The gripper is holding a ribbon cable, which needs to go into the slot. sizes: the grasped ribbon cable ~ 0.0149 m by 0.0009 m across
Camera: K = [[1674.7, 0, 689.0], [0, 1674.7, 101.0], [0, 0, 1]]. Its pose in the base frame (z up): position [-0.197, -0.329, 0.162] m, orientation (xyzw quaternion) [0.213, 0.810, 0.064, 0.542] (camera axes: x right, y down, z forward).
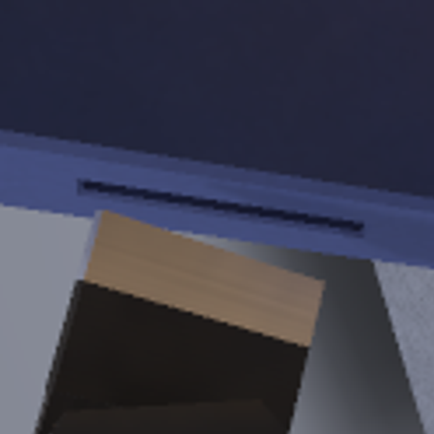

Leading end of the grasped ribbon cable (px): (215, 248)
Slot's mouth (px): (225, 209)
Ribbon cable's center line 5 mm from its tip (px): (193, 332)
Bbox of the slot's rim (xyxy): [81, 181, 365, 236]
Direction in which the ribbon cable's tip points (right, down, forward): [0.16, -0.93, 0.32]
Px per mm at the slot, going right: 17.6
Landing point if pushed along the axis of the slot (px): (223, 206)
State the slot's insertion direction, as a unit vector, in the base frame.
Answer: [0.11, -0.85, -0.52]
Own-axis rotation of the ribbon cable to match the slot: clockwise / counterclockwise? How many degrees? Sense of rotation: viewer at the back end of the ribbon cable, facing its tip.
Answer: Counterclockwise, 30°
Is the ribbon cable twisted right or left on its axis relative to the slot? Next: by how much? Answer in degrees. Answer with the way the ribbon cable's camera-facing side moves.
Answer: Right, 30°
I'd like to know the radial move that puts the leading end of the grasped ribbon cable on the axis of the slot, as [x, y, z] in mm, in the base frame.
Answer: [0.4, 0.1, -0.1]
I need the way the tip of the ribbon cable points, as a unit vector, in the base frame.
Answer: [-0.02, -0.82, -0.58]
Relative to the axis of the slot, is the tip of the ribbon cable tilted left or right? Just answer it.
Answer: Right
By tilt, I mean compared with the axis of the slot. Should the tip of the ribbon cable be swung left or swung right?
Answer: It should be swung left.
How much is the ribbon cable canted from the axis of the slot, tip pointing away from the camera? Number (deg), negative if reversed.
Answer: -7
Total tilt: 8°
